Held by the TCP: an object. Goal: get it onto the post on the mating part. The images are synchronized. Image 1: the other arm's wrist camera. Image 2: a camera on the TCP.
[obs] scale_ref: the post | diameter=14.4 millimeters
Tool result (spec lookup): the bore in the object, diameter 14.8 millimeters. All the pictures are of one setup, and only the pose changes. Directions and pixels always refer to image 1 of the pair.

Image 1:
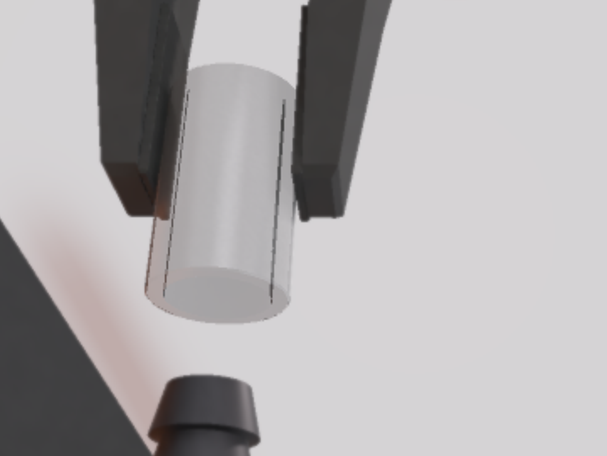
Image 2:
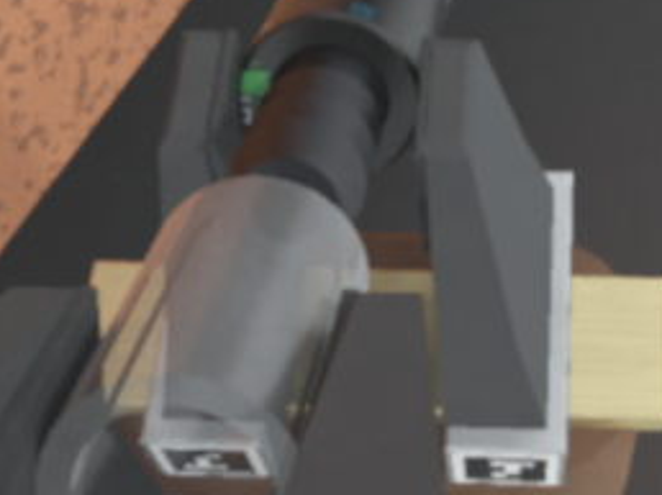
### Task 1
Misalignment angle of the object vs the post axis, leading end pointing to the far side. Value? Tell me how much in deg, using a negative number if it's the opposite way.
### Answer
0

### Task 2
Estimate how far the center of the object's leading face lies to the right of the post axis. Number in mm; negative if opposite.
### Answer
0.0

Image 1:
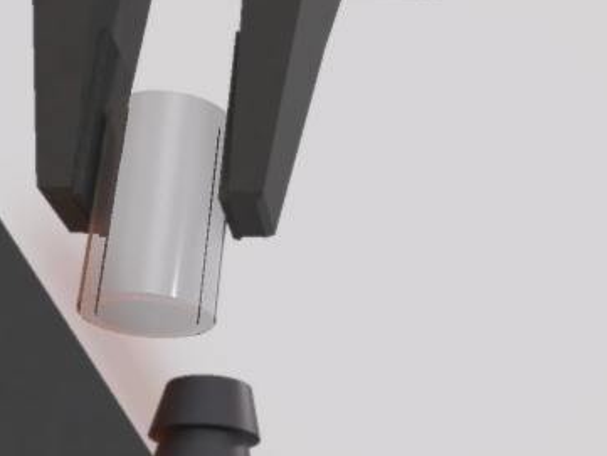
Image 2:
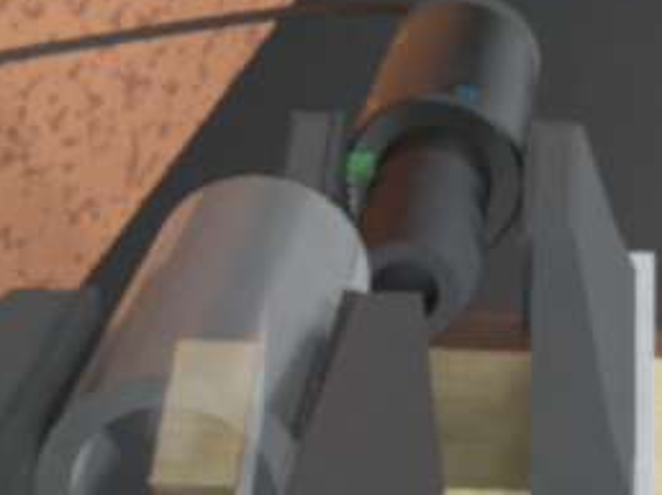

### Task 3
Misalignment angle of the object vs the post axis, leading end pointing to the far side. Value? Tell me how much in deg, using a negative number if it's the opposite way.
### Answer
3

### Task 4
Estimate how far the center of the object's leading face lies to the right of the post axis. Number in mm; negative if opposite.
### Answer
-9.4
